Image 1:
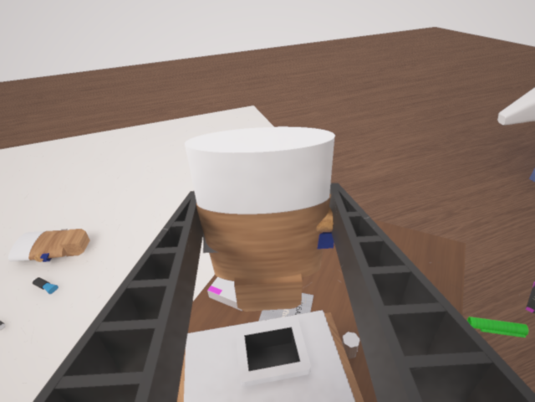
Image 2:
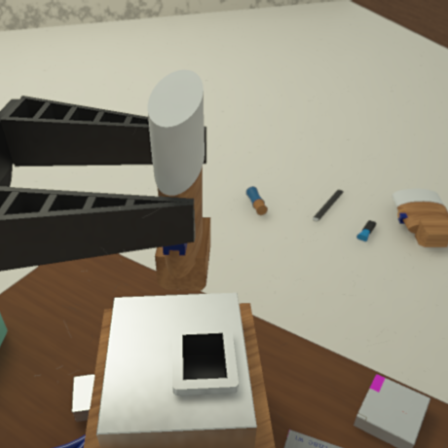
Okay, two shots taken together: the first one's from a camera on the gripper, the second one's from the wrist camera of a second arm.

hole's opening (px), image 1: (271, 347)
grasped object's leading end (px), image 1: (269, 295)
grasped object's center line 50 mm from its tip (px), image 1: (264, 224)
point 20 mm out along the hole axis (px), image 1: (270, 331)
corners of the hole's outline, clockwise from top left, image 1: (244, 335), (291, 326), (300, 361), (248, 371)
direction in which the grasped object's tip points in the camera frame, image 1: [0.04, 0.80, 0.59]
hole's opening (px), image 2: (203, 355)
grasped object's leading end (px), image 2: (186, 273)
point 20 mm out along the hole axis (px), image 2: (203, 333)
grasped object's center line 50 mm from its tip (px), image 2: (181, 188)
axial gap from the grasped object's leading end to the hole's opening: 66 mm
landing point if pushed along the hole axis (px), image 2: (190, 355)
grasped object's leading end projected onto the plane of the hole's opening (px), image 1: (272, 359)
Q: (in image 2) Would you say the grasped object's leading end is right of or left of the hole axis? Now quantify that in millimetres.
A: left, 8 mm
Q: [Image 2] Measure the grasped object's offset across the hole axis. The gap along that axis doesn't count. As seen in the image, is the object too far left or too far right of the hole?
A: Too far left
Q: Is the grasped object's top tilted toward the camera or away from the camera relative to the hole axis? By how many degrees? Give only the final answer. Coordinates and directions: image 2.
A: 0 degrees
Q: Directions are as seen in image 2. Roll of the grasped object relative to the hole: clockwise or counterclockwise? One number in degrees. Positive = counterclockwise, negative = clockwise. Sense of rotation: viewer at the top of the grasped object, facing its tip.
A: -7
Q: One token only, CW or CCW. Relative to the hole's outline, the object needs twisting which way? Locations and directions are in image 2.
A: CCW
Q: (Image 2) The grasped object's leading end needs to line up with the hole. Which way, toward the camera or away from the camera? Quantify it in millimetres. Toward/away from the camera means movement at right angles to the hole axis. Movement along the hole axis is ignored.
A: 0 mm
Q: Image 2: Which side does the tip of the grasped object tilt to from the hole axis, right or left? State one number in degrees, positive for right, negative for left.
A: 0
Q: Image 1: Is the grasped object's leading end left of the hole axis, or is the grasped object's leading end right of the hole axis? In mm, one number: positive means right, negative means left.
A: 1
